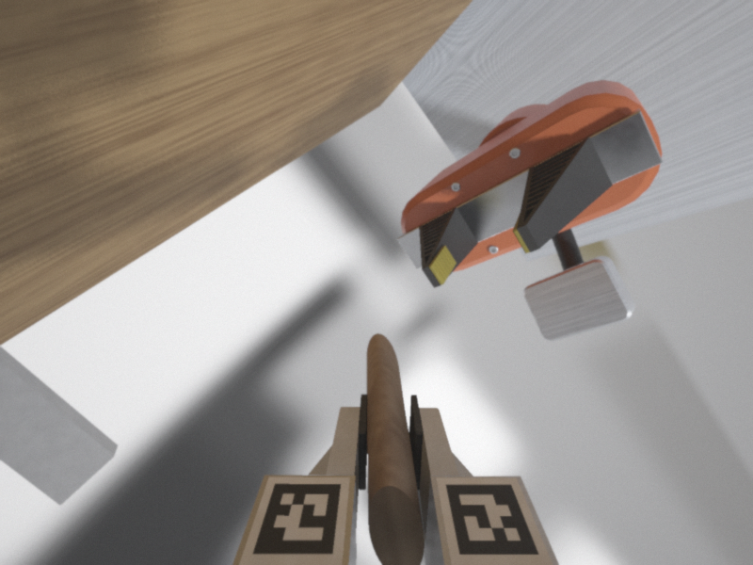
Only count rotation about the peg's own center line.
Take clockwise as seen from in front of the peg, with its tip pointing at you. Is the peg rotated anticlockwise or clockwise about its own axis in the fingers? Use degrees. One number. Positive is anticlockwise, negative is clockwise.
-9

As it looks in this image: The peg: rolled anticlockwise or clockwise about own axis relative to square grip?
Anticlockwise

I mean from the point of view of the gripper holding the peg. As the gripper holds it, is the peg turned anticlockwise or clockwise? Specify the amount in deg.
Anticlockwise, 9 degrees
